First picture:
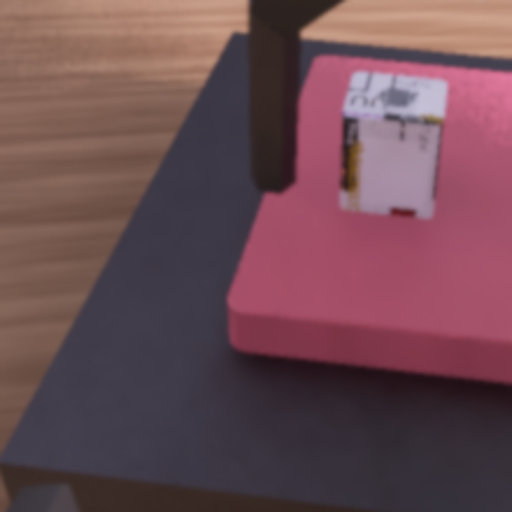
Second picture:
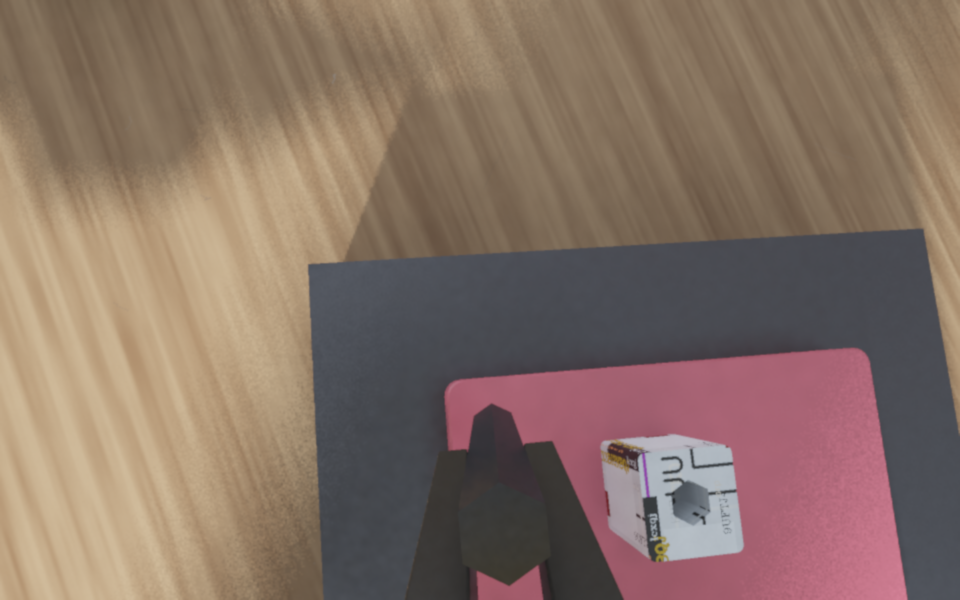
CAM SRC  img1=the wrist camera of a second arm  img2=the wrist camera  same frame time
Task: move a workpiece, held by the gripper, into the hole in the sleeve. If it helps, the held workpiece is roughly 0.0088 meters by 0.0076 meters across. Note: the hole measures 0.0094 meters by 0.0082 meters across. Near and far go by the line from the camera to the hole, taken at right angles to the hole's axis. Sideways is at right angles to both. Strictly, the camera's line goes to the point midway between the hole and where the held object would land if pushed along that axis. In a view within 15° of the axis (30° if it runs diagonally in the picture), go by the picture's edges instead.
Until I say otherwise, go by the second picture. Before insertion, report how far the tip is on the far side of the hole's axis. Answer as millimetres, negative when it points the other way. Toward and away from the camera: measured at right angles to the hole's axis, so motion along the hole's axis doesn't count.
-45
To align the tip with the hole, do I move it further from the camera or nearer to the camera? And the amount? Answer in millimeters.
further, 45 mm
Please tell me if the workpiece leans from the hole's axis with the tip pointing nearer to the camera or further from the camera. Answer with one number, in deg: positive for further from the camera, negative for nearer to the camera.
5
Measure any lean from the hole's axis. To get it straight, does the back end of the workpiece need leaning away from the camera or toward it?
Away from the camera
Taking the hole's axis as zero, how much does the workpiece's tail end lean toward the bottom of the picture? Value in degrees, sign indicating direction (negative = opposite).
6
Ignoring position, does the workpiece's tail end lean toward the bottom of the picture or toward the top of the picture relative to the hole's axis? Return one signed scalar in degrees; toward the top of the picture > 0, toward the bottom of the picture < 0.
-6
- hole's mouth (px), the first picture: (396, 97)
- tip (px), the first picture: (273, 179)
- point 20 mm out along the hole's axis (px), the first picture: (403, 13)
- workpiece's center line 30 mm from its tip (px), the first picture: (274, 43)
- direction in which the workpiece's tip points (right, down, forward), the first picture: [-0.08, 0.70, 0.71]
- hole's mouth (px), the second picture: (690, 502)
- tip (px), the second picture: (493, 425)
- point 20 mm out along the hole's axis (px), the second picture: (744, 526)
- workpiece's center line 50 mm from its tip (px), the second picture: (499, 485)
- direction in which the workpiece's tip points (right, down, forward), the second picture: [0.02, 0.07, 1.00]
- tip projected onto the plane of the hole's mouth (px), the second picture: (491, 424)
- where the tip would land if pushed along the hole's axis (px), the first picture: (273, 190)
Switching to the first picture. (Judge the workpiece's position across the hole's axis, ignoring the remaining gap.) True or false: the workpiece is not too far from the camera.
True
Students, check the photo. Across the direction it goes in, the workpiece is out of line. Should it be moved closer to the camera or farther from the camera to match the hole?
Farther
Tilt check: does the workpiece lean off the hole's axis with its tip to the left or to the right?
left
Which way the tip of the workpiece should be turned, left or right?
It should be turned to the right.
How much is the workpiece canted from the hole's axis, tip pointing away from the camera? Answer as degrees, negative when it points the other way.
7
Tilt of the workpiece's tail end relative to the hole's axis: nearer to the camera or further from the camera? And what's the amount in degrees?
nearer, 7°
